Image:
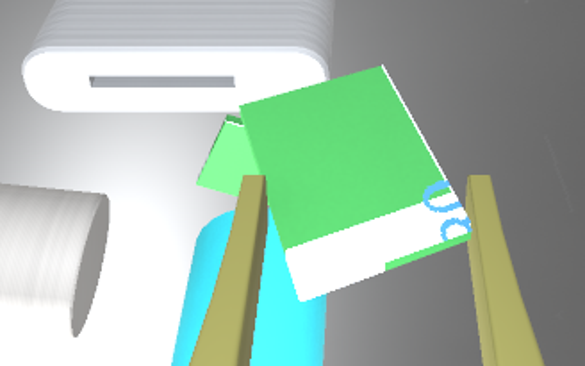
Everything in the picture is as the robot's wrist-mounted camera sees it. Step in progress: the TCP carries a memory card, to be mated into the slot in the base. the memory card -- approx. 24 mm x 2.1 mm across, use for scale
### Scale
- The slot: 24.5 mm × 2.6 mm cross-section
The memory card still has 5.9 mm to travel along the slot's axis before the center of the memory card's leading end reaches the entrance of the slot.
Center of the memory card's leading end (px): (313, 88)
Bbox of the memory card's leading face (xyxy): [238, 64, 382, 114]
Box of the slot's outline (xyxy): [88, 76, 235, 87]
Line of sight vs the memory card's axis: 48°
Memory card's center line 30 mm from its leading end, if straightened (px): (298, 262)
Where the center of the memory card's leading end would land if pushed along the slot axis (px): (315, 62)

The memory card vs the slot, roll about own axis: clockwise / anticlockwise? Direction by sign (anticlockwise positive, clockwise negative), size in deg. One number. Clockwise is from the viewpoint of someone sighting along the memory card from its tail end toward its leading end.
0

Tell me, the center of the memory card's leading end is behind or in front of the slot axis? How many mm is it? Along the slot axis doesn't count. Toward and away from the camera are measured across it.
In front, 10 mm

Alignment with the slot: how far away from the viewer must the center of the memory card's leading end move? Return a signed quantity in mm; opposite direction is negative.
10
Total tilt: 21°
